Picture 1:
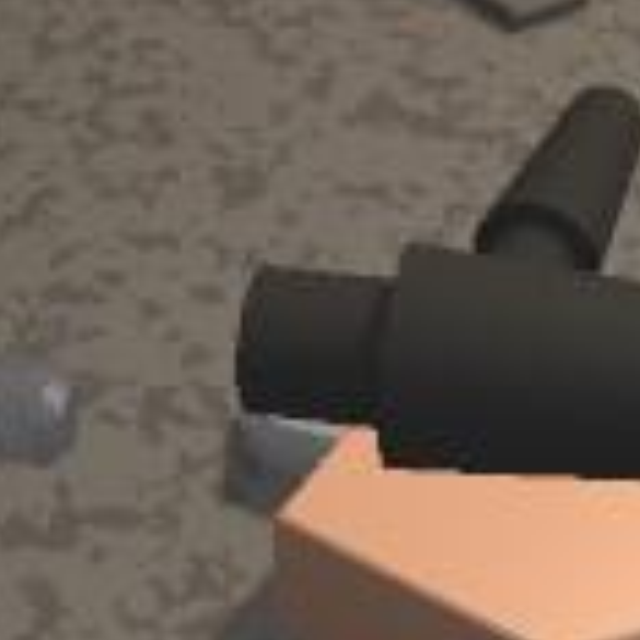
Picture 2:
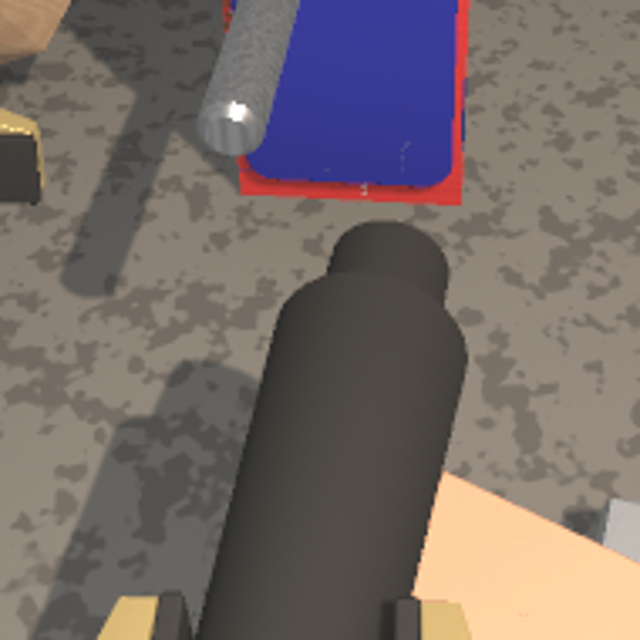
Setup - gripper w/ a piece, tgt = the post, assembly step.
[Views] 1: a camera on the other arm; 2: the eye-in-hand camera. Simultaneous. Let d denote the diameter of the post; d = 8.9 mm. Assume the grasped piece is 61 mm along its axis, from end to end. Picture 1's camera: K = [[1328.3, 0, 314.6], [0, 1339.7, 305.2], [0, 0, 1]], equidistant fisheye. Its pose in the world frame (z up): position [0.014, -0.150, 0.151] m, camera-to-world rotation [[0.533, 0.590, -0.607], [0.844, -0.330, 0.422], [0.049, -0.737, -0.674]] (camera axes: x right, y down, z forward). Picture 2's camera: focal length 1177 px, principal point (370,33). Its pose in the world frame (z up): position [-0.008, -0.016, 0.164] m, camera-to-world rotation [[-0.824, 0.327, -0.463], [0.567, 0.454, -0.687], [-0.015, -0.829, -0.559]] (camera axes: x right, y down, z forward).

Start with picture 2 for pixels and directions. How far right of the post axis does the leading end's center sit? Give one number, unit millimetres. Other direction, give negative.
23.2
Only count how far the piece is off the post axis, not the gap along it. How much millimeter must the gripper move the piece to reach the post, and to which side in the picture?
23.2 mm to the left
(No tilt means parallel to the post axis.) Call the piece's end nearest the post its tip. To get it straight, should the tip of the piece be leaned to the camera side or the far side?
Lean it 5° to the camera side.
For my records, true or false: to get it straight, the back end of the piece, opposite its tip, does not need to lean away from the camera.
False
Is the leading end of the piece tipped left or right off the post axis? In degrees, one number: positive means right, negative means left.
6
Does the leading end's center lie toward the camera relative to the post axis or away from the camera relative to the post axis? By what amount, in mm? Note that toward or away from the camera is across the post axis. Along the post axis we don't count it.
Away, 5.0 mm
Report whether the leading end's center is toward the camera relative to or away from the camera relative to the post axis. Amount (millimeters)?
Away, 5.0 mm
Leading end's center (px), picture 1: (254,339)
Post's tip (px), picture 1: (70,418)
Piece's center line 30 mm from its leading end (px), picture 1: (557,373)
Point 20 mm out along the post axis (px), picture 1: (306,451)
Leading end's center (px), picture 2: (390,267)
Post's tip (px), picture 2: (228,136)
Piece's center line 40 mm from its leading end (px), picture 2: (322,541)
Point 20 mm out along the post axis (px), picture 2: (194,246)
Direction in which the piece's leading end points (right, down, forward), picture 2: [0.17, -0.47, 0.87]
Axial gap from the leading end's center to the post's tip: 12.3 mm
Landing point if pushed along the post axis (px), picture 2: (397,199)
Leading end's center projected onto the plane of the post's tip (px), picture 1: (134,323)
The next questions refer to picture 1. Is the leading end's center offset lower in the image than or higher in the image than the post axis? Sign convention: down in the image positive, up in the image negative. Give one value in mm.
-9.3
